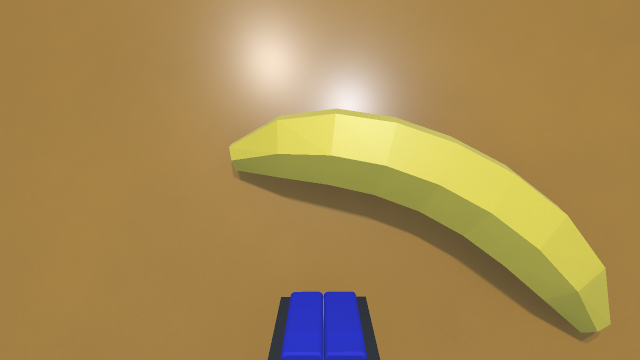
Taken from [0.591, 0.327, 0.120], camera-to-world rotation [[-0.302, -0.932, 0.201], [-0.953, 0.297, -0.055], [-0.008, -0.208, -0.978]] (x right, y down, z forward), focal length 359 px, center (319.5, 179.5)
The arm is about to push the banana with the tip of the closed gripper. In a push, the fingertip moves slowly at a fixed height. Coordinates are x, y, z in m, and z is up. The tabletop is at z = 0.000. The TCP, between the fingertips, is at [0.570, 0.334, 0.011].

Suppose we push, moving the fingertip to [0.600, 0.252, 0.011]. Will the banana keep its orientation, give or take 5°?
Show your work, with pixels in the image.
The push goes from [323, 332] to [544, 152].
In the image, it goes mostly right.
The center of mass is at [429, 187].
The push's line passes below the center of mass.
Pushing right, below the center of mass, turns it counterclockwise.
Answer: No.

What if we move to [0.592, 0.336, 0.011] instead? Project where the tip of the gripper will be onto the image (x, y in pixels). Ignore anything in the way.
[295, 259]
